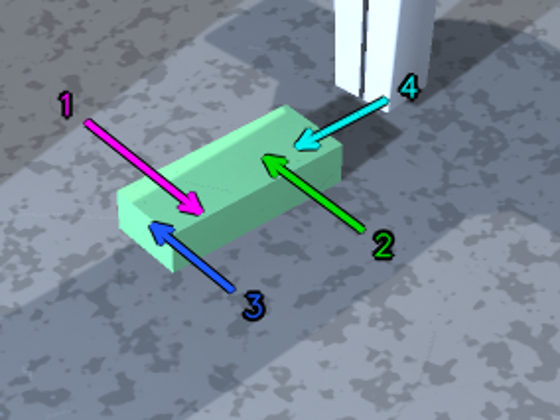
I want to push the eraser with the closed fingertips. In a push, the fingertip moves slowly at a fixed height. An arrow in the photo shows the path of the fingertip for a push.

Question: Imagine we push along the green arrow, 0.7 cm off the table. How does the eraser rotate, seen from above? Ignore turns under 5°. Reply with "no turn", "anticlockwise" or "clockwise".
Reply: anticlockwise
